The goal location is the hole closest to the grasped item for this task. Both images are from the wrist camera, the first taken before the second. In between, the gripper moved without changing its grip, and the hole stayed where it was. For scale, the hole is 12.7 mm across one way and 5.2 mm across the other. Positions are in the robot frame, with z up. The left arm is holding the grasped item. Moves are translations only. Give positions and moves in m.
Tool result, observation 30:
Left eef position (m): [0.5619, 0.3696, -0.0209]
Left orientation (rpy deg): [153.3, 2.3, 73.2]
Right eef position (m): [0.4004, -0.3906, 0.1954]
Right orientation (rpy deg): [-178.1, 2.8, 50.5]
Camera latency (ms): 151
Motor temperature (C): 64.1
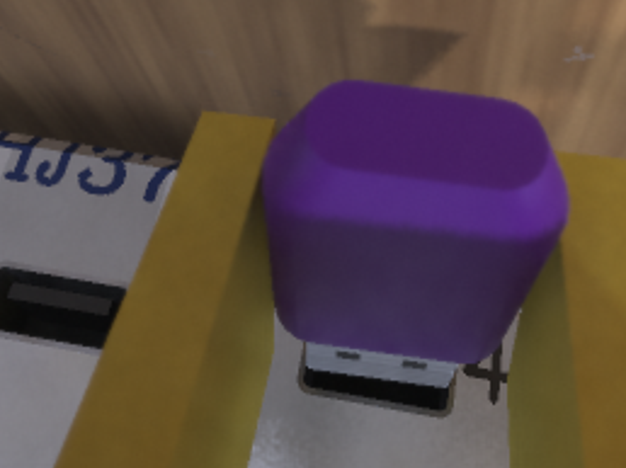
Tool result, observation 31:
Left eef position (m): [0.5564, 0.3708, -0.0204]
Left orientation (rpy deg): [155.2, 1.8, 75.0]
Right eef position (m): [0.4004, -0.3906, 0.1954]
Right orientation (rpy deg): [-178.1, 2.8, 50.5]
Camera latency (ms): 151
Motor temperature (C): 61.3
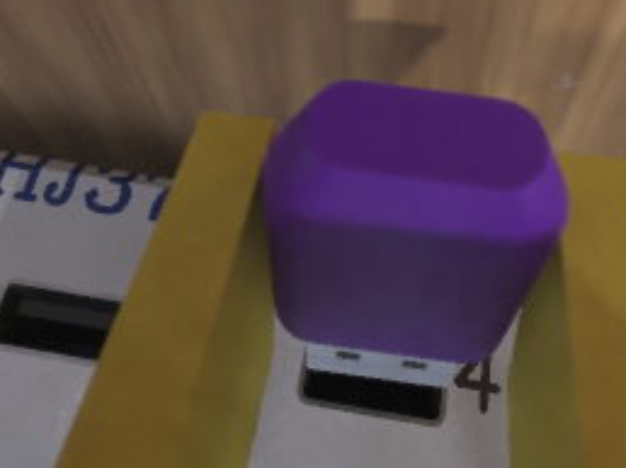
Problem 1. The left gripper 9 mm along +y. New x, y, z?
[0.5564, 0.3798, -0.0204]
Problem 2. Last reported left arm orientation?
[155.2, 1.8, 75.0]
